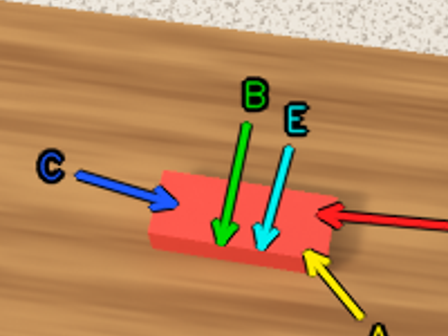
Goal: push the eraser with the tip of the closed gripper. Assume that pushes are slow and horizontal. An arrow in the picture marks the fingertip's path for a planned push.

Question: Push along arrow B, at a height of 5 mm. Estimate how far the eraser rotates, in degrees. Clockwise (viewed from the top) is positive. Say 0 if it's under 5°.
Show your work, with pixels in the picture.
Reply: The push goes from (246, 125) to (221, 241).
In the picture, it goes mostly down.
The center of mass is at (243, 223).
The push's line passes left of the center of mass.
Pushing down, left of the center of mass, turns it counterclockwise.
Answer: -38
